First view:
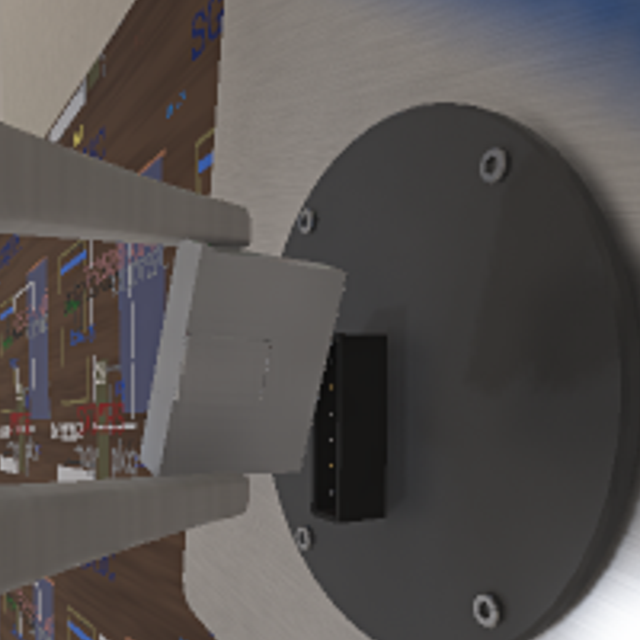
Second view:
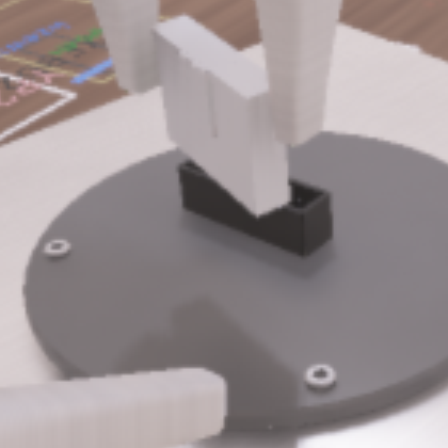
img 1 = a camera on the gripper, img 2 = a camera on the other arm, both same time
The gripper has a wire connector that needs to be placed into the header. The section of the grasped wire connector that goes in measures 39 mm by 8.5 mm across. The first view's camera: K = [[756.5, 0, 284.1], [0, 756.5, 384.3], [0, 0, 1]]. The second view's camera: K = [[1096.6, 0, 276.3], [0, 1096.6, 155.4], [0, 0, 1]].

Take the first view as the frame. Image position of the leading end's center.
(311,369)

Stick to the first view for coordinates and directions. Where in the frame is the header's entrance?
(325,427)

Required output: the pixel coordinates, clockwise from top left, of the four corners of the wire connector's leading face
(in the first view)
(322,263), (348,272), (301,472), (278,454)

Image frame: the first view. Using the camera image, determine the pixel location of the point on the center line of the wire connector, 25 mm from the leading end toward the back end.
(193,360)

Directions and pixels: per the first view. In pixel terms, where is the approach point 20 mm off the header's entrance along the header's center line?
(247,430)

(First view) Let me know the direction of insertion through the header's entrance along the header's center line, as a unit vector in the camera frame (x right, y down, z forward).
[0.87, -0.01, 0.50]

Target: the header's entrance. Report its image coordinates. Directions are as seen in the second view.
(251,178)

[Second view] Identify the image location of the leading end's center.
(226,169)

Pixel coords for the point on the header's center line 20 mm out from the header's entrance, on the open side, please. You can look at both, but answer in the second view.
(245,108)

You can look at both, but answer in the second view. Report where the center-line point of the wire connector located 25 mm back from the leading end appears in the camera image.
(215,72)

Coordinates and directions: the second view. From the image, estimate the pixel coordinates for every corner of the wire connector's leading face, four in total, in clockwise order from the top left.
(168,139), (199,127), (290,202), (256,217)

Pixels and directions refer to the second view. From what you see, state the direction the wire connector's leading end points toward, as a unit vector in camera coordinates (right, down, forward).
[0.06, 0.83, 0.55]

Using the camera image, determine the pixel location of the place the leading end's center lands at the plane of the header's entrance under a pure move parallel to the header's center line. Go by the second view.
(233,235)

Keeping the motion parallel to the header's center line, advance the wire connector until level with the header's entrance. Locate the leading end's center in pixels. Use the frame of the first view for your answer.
(386,369)

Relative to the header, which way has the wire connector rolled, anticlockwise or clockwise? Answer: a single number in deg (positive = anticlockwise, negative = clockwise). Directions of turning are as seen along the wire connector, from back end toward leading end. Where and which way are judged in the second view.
-17

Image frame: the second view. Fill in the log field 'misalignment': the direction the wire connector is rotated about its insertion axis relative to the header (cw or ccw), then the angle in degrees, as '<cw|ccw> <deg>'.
cw 17

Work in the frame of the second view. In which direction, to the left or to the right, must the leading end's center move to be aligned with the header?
right

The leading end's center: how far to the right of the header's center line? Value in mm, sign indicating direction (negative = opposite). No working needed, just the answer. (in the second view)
-6

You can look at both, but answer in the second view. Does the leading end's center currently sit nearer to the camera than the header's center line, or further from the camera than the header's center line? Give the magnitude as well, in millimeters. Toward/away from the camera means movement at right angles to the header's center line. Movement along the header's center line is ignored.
nearer, 25 mm

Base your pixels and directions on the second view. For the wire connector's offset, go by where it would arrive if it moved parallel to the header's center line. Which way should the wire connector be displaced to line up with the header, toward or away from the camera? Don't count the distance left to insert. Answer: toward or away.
away

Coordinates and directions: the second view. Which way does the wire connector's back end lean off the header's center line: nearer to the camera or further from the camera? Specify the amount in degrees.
nearer, 5°

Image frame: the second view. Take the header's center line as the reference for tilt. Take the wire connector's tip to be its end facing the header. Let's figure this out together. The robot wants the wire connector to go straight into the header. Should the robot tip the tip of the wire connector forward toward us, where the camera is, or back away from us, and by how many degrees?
Forward toward us, 5 degrees.

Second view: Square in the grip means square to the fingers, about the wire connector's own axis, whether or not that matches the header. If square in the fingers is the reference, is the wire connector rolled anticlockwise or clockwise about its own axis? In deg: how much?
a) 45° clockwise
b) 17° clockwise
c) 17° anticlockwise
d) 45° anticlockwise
b

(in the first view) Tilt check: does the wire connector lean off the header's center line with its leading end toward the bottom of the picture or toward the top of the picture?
down

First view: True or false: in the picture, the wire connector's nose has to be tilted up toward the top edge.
True
